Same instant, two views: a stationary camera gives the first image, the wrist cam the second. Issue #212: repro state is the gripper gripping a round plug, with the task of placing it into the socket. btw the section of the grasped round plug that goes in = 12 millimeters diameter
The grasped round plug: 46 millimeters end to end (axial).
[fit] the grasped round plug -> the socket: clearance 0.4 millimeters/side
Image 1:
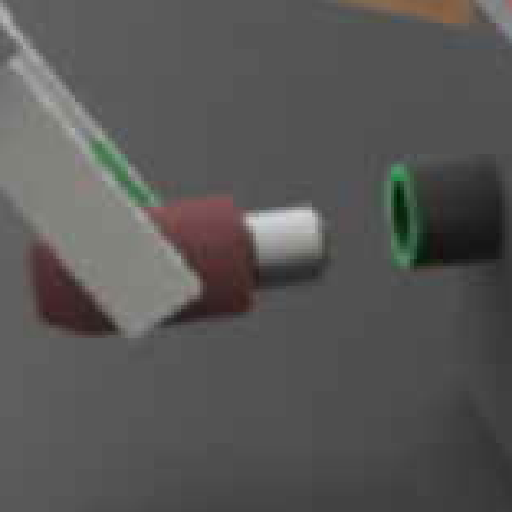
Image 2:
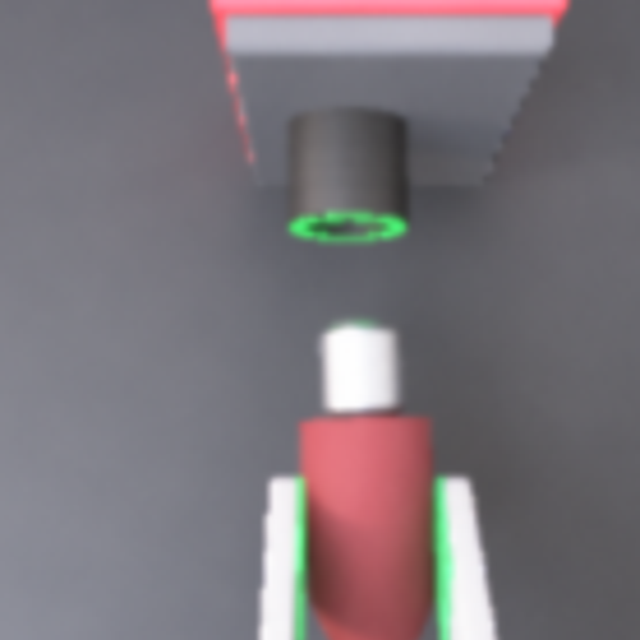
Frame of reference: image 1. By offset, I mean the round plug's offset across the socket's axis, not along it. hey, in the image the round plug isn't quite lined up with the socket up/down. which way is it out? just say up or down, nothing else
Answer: down
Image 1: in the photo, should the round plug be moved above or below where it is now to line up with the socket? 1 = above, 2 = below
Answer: 1
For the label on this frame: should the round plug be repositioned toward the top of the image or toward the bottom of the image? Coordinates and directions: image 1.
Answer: Top
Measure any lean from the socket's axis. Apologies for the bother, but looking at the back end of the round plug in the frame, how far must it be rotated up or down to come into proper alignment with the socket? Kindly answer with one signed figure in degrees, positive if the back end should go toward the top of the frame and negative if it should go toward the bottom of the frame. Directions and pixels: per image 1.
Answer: +3°
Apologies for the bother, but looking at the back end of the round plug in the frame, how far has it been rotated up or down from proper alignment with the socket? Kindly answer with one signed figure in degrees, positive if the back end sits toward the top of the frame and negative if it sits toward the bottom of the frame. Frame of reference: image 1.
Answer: -3°
